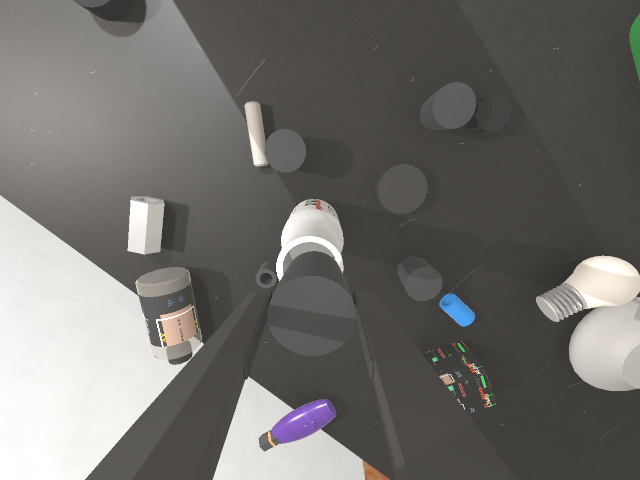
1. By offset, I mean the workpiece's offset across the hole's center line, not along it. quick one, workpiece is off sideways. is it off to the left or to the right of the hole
to the right
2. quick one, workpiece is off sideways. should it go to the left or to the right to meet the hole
to the left
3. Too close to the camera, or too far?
Too close.
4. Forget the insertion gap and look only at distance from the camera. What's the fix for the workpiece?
Move it away from the camera.
